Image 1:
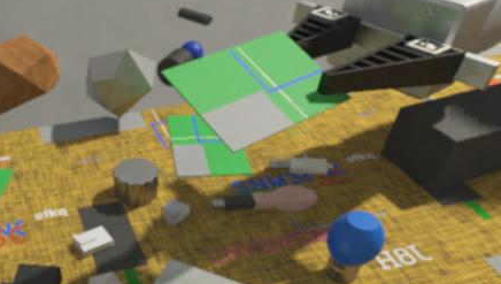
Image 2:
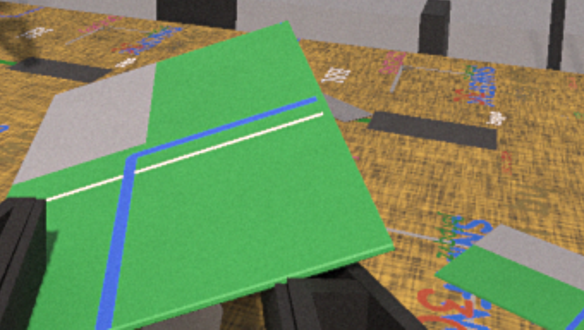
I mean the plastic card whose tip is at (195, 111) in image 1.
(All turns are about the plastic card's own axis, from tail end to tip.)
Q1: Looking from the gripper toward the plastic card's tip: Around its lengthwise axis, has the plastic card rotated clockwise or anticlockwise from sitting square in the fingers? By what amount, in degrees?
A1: 20° anticlockwise
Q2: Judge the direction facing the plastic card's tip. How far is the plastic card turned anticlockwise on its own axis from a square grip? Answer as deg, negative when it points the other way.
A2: -20
